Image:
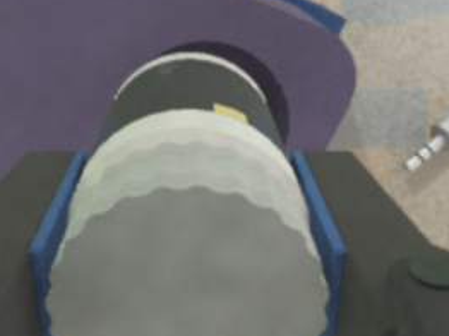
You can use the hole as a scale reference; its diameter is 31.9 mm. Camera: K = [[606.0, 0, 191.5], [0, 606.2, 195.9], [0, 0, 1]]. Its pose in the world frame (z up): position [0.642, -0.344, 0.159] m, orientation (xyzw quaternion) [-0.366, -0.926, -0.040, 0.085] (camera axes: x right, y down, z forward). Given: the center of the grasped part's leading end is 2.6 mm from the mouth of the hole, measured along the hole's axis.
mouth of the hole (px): [204, 127]
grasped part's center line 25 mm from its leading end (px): [188, 188]
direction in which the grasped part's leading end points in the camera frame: [0.00, -0.42, 0.91]
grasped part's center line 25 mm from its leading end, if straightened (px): [193, 188]
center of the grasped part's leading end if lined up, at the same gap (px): [205, 132]
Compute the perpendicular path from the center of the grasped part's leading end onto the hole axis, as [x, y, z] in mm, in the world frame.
[-2.0, 2.0, 0.4]
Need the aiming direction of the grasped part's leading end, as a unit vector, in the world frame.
[-0.41, -0.18, -0.90]
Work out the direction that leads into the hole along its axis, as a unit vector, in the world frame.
[-0.39, -0.20, -0.90]
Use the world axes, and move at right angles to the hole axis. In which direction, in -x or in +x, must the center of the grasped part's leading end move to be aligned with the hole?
-x
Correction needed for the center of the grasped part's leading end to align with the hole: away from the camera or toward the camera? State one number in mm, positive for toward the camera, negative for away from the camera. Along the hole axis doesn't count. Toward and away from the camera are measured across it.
0
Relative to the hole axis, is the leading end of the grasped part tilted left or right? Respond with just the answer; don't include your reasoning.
right
